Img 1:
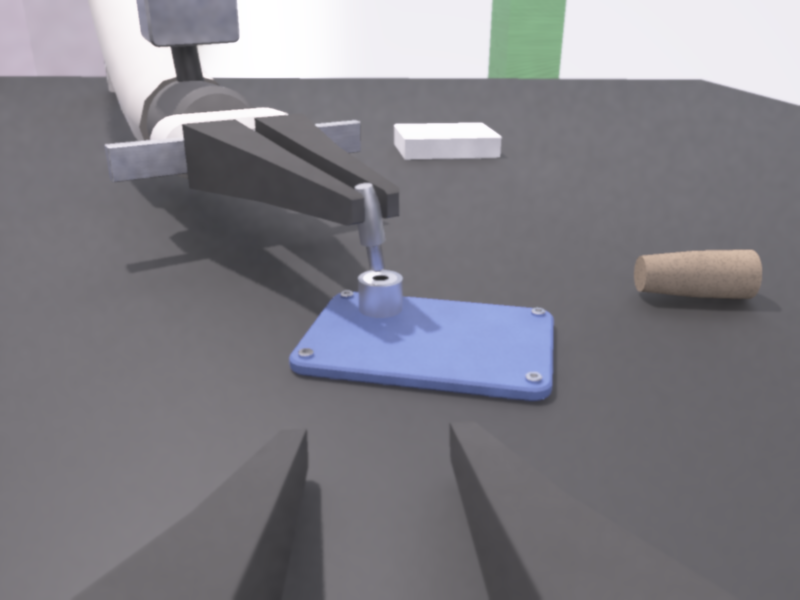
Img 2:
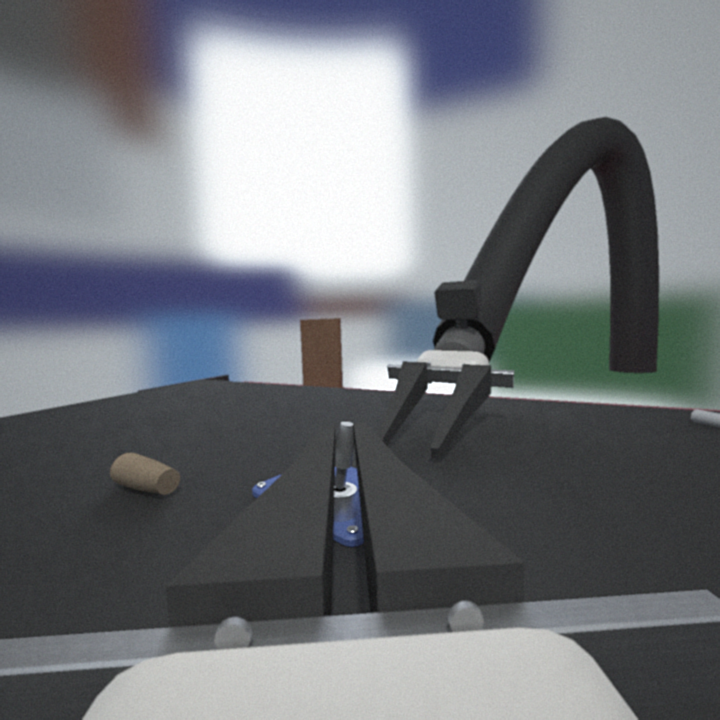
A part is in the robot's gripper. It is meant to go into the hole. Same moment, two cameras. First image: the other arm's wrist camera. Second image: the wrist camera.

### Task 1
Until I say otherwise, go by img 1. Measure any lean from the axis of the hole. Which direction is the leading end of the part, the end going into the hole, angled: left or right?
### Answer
right
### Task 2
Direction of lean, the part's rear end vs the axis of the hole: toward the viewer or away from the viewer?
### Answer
Toward
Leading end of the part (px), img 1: [377, 270]
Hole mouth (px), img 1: [380, 278]
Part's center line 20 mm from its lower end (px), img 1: [368, 217]
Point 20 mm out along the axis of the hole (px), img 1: [380, 224]
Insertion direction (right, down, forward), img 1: [-0.01, 0.91, 0.41]
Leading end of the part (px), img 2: [339, 486]
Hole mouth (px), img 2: [340, 489]
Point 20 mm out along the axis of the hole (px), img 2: [338, 449]
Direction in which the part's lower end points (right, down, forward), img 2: [-0.12, 0.98, 0.14]
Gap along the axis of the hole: 2.4 mm
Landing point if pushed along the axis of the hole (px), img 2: [339, 491]
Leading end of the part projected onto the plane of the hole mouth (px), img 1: [377, 276]
